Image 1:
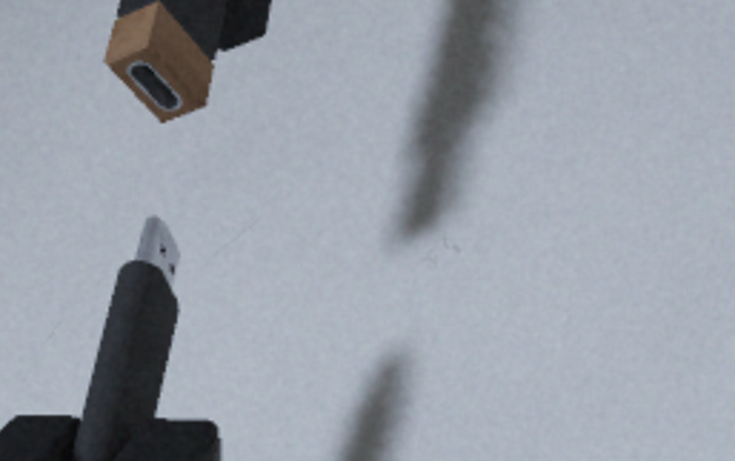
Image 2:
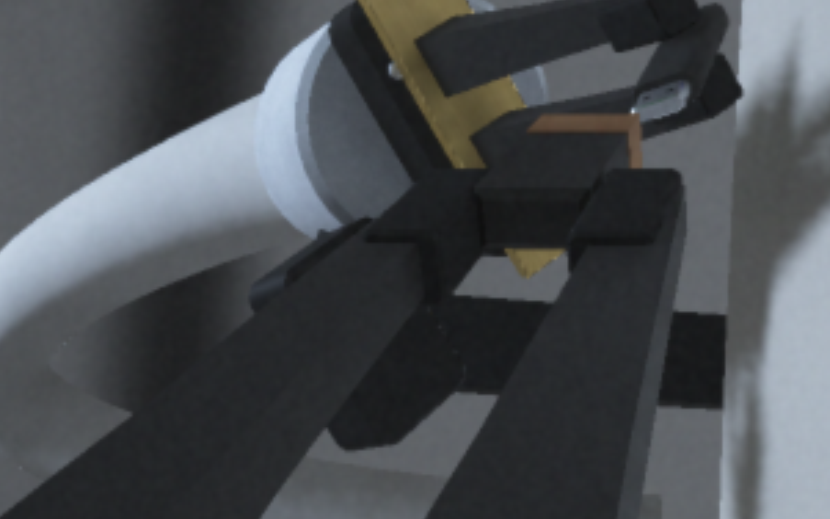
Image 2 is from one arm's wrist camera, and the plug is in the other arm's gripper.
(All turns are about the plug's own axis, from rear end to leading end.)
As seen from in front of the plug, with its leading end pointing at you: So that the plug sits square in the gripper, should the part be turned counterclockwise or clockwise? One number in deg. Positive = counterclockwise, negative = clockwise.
7

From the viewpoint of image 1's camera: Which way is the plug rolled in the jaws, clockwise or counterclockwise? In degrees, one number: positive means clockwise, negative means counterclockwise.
-7

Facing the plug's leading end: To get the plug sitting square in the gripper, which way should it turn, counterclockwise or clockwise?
Counterclockwise

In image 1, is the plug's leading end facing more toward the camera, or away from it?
Away
